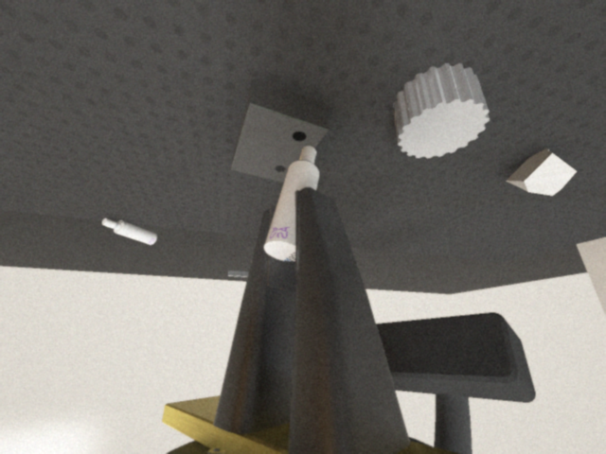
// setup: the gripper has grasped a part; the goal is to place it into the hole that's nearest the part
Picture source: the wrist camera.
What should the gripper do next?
Swing the part's rear end 10° right and 12° to the far side, pivoting on its tip. Shift the part 4 mm left and 2 mm to the far side. Then push it straight in.
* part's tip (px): (309, 151)
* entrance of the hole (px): (299, 136)
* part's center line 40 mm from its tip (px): (287, 234)
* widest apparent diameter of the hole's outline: 15 px
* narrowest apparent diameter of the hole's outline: 10 px
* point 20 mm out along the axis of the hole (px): (298, 177)
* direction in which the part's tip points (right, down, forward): [0.18, -0.81, 0.56]
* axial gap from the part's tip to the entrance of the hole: 9 mm
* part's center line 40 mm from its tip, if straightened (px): (308, 247)
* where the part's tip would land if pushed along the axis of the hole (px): (309, 133)
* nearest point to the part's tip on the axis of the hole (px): (298, 154)
